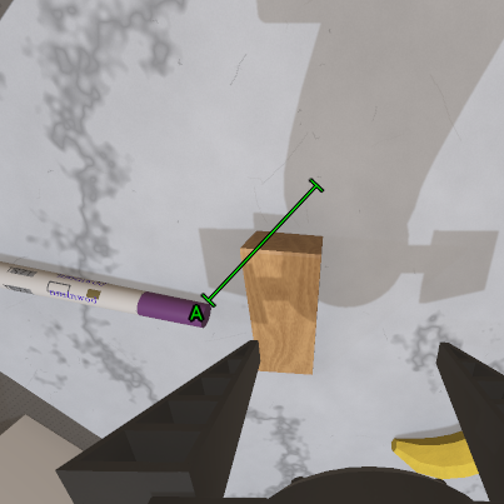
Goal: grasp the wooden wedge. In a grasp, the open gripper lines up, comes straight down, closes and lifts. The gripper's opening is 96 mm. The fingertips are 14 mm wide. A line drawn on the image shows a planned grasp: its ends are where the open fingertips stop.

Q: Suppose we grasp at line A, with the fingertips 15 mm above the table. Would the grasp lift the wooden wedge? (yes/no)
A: no
